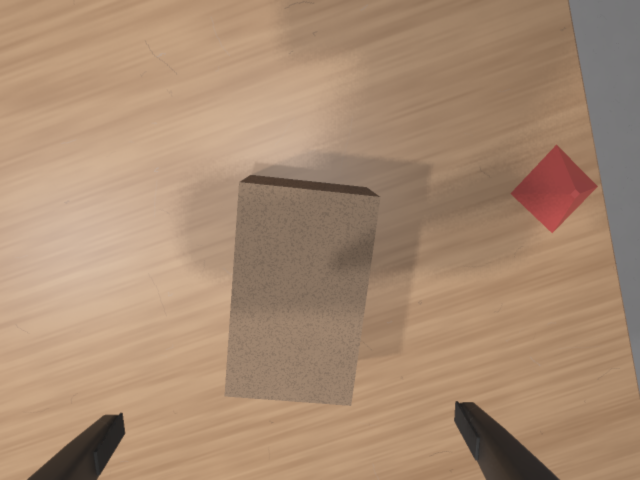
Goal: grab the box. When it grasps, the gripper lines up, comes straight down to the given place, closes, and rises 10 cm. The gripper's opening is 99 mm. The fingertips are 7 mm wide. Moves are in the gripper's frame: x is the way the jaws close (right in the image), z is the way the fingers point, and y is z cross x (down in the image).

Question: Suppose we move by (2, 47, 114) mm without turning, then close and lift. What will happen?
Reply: It's held firmly, and lifts cleanly.

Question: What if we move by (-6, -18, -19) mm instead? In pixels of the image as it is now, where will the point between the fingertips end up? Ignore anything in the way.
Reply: (262, 400)

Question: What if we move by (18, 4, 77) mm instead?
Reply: (332, 321)

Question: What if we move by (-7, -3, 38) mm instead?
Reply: (275, 349)

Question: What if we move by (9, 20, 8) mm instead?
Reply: (320, 453)

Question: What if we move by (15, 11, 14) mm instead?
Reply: (338, 416)

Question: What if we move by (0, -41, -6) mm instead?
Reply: (286, 294)
